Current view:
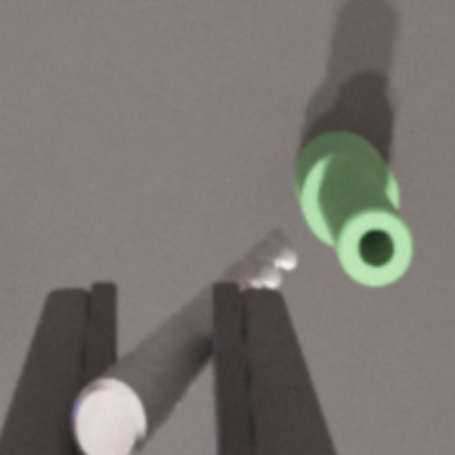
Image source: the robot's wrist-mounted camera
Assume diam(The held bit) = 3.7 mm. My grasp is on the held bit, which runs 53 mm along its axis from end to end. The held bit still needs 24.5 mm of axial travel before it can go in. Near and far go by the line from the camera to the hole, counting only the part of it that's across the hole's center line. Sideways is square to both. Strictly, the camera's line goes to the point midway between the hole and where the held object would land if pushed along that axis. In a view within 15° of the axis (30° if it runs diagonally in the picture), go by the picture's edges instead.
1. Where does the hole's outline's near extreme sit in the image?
[368, 230]

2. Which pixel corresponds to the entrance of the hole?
[376, 247]

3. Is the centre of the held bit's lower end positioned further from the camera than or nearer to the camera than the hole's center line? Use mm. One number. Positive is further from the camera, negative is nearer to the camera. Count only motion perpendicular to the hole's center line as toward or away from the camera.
-16.5

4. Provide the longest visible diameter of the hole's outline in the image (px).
39

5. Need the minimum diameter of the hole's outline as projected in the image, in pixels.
38

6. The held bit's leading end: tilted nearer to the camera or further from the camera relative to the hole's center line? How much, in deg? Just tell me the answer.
22° further

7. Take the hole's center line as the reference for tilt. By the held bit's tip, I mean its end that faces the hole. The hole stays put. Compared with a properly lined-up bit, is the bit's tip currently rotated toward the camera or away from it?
The tip is rotated 22° away from the camera.

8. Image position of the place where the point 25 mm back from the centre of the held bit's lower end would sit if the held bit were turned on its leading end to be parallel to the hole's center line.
[336, 412]

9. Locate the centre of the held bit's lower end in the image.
[282, 247]

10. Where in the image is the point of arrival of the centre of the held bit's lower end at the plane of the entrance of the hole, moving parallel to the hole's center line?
[252, 154]

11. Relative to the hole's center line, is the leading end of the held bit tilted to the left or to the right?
right
